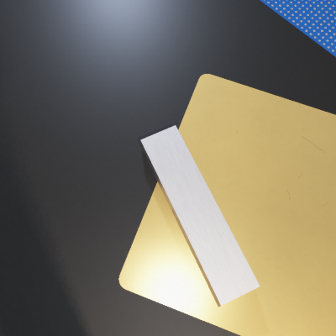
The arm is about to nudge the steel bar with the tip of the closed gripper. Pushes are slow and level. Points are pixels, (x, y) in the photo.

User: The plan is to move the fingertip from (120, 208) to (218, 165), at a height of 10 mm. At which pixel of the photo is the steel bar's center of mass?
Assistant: (195, 211)

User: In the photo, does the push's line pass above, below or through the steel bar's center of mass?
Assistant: Above it

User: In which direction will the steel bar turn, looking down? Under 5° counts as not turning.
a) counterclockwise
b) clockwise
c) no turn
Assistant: b
